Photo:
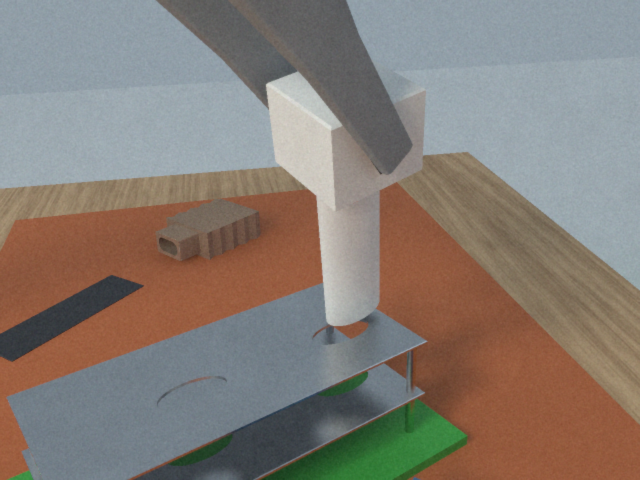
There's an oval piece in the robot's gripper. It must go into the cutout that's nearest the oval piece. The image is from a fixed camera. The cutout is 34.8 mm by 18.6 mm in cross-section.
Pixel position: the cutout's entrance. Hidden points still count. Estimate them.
x=340, y=331
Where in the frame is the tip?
x=353, y=308
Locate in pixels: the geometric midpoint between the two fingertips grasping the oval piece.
x=353, y=145
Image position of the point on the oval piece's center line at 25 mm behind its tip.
x=351, y=276
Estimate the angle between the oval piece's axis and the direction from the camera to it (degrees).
43
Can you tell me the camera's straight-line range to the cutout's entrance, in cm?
36.1 cm
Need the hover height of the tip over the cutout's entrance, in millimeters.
3.9
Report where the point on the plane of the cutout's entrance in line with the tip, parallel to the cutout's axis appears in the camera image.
x=353, y=314
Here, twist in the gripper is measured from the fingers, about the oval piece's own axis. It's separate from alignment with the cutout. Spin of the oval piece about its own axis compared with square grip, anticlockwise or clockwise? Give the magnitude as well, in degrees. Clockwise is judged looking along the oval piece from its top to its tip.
4° clockwise
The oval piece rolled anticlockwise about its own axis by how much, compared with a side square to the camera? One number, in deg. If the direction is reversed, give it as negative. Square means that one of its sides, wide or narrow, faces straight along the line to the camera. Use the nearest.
35
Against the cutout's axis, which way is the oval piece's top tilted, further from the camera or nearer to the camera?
nearer
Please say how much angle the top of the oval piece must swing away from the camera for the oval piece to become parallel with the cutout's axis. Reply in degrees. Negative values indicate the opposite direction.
17
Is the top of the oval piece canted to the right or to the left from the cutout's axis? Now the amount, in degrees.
1° left
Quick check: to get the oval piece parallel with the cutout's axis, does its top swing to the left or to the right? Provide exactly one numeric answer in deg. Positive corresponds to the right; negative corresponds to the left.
1
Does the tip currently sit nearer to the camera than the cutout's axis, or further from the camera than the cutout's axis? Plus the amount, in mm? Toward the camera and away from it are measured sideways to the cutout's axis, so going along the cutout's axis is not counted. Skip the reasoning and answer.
16.7 mm further
